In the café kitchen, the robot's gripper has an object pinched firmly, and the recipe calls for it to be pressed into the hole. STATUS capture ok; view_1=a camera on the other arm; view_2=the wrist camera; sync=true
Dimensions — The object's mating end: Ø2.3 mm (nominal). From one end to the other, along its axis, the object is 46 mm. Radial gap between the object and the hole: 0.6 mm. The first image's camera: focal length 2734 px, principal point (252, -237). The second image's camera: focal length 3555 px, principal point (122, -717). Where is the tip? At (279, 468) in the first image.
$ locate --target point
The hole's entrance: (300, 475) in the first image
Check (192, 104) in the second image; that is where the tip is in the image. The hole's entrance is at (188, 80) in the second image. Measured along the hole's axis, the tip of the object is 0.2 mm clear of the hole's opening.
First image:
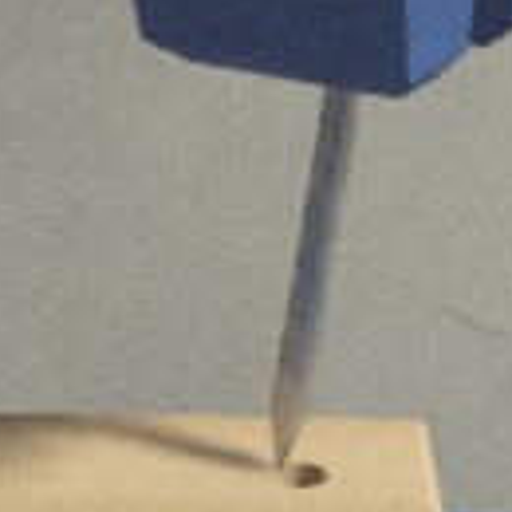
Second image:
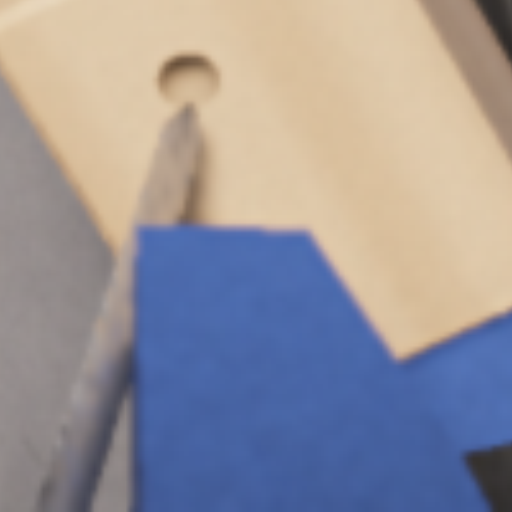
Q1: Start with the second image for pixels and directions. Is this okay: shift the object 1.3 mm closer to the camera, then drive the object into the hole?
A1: No. Swing the object's tail end 10° right and 5° farther from the camera, pivoting on its tip. Then make that move, and guide it straight in.
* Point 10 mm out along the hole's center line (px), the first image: (304, 315)
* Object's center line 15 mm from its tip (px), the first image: (321, 222)
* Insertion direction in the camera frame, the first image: [-0.02, 0.98, 0.18]
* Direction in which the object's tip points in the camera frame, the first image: [-0.16, 0.98, 0.06]
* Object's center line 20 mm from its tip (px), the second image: (131, 295)
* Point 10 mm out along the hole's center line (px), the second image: (193, 184)
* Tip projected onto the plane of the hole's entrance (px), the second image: (192, 102)
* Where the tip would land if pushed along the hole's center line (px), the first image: (279, 471)
